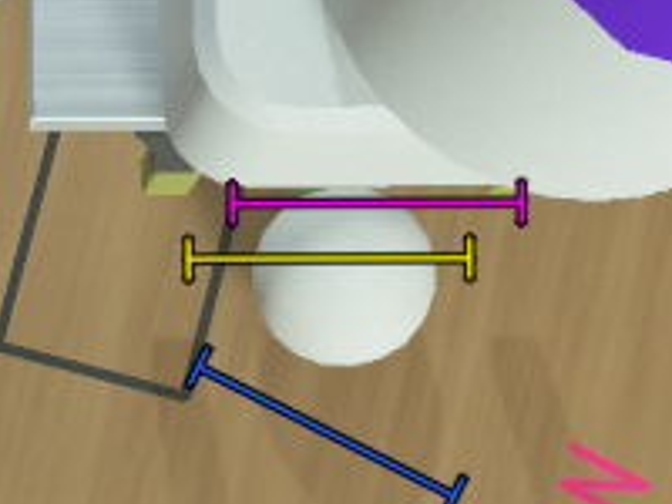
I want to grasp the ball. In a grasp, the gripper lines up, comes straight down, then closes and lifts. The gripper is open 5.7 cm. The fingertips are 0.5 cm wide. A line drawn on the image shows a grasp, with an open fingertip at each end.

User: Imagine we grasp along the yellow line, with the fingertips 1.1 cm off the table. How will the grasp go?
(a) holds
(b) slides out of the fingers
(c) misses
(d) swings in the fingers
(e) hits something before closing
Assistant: a
